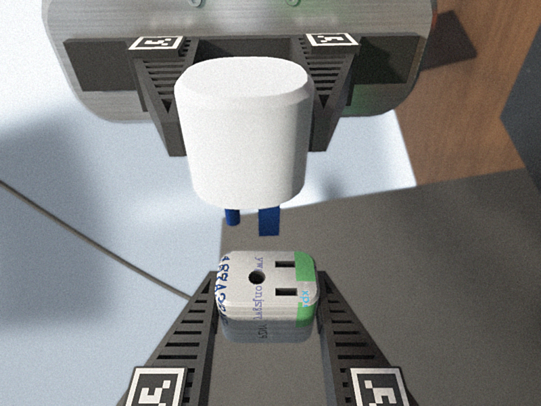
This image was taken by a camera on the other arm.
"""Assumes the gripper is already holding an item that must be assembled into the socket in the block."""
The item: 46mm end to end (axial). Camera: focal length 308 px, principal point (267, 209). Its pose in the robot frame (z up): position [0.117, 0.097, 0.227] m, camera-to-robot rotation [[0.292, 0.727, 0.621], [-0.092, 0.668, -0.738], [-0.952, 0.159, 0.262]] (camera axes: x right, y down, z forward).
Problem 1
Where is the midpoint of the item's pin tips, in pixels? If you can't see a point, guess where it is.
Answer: (251, 221)
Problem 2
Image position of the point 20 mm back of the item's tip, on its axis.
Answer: (249, 169)
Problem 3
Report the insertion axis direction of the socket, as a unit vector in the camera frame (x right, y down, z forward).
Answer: [0.00, 0.74, 0.67]
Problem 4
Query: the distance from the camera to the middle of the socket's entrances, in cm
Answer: 12.1 cm
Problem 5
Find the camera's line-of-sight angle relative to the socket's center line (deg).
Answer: 35
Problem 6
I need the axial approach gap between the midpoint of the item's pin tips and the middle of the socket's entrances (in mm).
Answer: 29
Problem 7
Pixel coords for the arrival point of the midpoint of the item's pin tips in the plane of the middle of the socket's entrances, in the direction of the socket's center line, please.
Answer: (254, 275)
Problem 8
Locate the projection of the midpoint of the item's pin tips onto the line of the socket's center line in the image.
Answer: (273, 223)
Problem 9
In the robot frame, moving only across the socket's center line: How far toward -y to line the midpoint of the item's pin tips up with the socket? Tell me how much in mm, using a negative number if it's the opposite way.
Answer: 0
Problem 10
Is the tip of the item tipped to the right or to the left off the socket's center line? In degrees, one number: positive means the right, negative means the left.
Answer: 0
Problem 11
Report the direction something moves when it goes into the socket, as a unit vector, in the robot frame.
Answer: [0.96, 0.00, 0.29]
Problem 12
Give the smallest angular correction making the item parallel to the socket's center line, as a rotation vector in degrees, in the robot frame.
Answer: [0, 0, 0]
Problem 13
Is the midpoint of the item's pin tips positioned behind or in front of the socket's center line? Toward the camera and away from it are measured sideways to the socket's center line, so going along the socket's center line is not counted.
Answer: Behind
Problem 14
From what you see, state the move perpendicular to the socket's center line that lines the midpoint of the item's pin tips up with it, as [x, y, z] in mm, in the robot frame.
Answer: [2.0, 0.3, -6.7]
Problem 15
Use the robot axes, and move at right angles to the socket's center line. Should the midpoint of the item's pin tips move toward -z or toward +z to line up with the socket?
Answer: -z
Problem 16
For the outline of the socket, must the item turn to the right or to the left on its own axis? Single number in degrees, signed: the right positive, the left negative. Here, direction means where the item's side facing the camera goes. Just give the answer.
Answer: -4
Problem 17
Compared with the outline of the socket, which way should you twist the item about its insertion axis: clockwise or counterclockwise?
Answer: Twist it clockwise.
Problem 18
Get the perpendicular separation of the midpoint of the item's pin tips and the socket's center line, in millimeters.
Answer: 7
